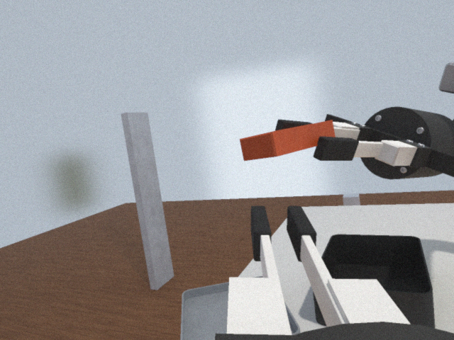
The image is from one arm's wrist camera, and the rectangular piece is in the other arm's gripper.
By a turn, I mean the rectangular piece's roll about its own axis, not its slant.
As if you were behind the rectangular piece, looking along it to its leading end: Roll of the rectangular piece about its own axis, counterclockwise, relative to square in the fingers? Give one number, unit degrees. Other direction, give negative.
-25.8

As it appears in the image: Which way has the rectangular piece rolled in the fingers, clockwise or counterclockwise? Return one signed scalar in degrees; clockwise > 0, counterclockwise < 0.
-25.8

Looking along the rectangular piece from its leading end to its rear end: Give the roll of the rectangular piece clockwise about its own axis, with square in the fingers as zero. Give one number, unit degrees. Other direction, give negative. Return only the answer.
-25.8
